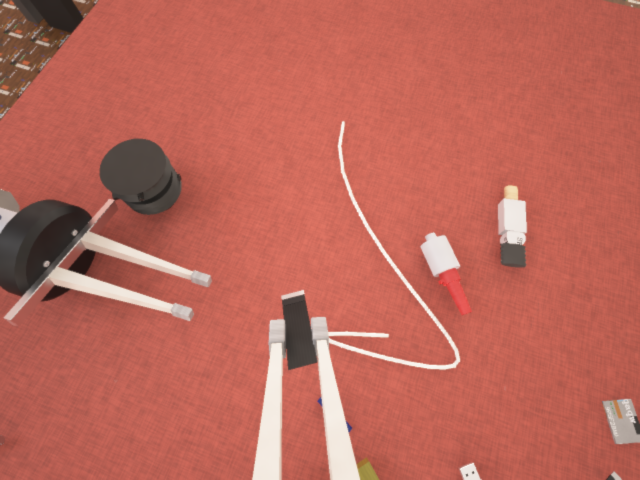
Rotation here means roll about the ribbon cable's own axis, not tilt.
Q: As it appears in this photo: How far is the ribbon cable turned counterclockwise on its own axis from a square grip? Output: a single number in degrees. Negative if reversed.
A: 11
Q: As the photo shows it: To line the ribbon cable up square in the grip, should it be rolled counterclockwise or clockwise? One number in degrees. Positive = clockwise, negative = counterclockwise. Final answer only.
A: 11
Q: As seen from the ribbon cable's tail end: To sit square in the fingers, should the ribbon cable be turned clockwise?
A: yes
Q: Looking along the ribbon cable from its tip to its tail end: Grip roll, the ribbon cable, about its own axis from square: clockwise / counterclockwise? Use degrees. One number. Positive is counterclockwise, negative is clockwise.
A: -11
